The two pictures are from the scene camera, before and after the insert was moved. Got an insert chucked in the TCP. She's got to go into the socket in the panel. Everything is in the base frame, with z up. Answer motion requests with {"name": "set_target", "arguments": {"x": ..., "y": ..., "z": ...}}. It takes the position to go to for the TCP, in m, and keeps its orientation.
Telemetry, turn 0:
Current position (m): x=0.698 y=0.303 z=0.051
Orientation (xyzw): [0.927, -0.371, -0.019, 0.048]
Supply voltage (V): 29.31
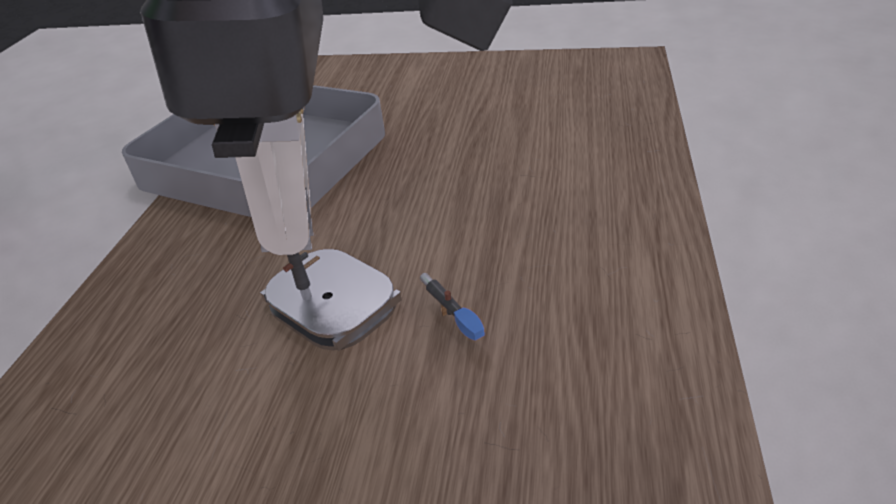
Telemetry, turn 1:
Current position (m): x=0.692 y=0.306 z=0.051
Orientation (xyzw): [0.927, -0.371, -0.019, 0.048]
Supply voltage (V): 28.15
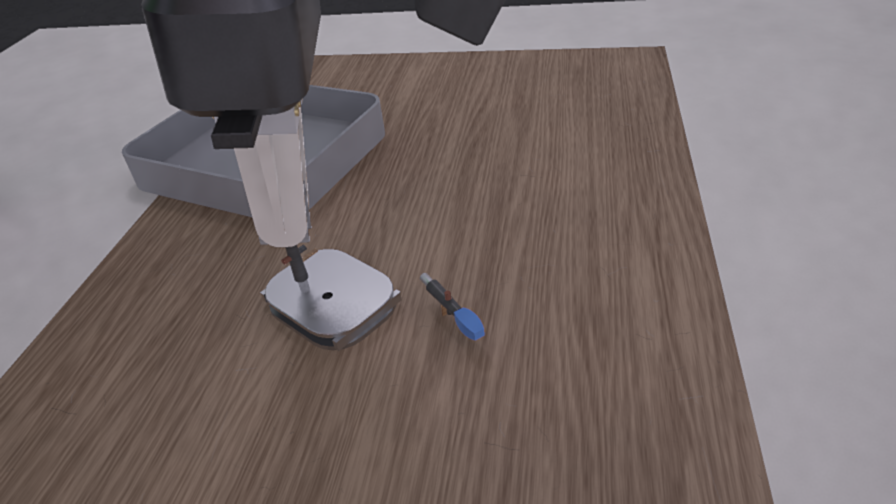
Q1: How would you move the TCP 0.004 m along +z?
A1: {"name": "set_target", "arguments": {"x": 0.692, "y": 0.306, "z": 0.055}}

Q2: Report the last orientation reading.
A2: [0.927, -0.371, -0.019, 0.048]

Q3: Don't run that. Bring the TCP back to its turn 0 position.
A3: {"name": "set_target", "arguments": {"x": 0.698, "y": 0.303, "z": 0.051}}
